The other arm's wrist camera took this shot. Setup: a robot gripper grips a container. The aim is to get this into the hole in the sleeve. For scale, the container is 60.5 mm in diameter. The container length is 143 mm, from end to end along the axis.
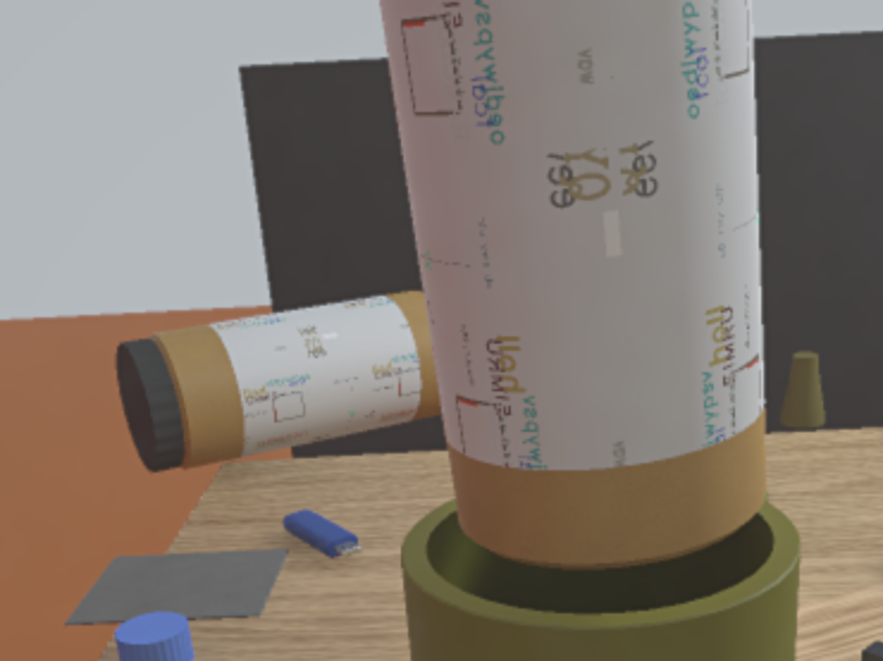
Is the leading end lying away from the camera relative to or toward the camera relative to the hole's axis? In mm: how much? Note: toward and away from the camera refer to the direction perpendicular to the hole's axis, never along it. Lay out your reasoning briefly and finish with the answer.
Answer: Leading end at (611, 506), hole at (598, 536)
Gap along the axis ≈ 6.5 mm
Pushed straight in, it lands at (611, 536)
Its miss has a component of 0.6 px toward the camera
Scale that way ≈ 1.95 px/mm
Offset = 0.6 / 1.95 = 0.3 mm
So: Toward, 0.3 mm
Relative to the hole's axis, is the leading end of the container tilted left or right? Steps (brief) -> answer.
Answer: Leading end at (611, 506)
50 mm back along its center line: (587, 250)
If it were straight, that would be at (605, 248)
The difference has a component of 18.1 px left
At about 5.57 px/mm, that's 18.1 / 5.57 = 3.2 mm
Its tail end leans asin(3.2 / 50) = 4° that way, so its leading end points right
So: Right
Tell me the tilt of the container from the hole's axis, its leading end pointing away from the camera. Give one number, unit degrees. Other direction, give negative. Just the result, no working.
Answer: +1
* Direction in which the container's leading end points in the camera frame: [0.12, 0.90, 0.43]
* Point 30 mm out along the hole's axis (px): (594, 391)
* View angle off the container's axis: 67 degrees
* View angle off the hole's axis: 67 degrees
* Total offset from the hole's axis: 2.7 mm
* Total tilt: 4 degrees
